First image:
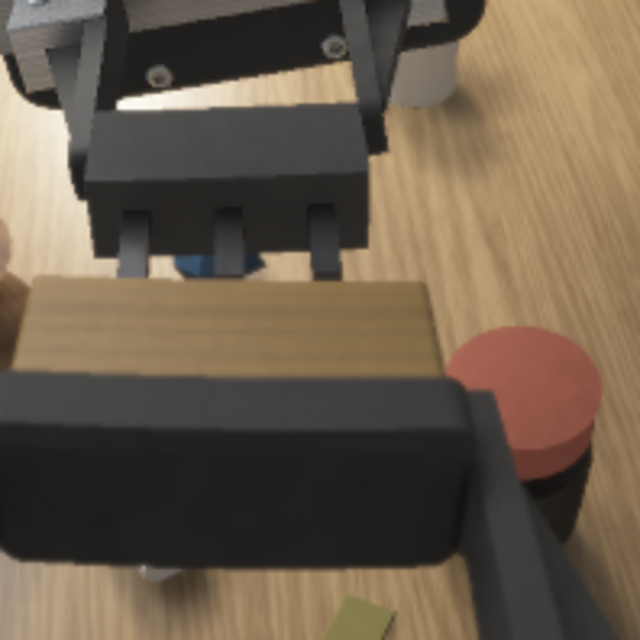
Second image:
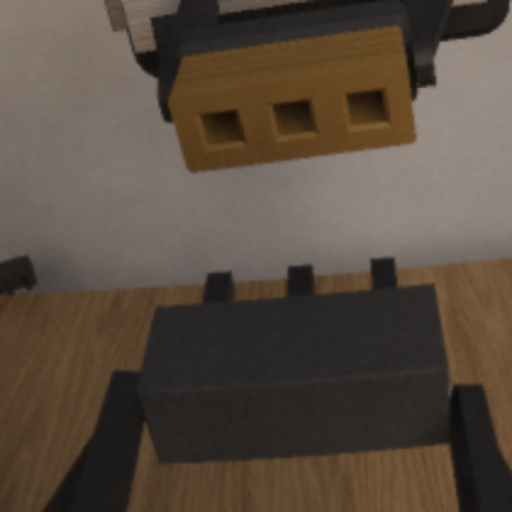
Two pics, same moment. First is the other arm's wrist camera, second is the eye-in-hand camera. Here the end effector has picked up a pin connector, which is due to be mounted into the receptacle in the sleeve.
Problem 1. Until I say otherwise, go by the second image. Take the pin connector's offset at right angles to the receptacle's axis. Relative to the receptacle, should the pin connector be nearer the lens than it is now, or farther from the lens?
Nearer
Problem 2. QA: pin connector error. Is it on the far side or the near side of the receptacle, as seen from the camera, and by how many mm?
Far side, 11.7 mm
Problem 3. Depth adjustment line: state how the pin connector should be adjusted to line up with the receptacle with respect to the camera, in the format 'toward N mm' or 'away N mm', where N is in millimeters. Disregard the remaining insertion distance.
toward 11.7 mm
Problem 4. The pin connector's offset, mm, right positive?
2.7 mm
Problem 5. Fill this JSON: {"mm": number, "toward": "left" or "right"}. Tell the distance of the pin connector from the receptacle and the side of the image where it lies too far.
{"mm": 2.7, "toward": "right"}
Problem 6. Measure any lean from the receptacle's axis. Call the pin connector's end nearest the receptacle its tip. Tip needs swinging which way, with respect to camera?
Toward the camera.
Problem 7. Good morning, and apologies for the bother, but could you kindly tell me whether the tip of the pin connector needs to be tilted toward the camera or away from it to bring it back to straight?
Toward
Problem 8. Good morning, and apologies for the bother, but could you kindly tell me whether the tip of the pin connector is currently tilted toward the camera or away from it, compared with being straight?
Away
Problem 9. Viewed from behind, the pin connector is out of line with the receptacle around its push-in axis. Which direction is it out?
Clockwise
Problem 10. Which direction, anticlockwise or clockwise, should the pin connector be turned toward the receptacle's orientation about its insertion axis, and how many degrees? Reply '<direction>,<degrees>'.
anticlockwise,3
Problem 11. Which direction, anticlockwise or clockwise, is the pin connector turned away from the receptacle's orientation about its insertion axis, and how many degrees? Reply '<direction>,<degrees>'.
clockwise,3
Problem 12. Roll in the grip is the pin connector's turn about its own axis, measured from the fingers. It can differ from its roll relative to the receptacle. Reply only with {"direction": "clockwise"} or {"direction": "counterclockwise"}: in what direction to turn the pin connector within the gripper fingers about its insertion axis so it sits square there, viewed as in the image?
{"direction": "clockwise"}
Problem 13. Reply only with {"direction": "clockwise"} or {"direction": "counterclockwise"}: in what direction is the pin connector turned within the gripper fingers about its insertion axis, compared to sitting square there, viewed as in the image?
{"direction": "counterclockwise"}
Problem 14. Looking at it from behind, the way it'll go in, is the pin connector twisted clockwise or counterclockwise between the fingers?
counterclockwise
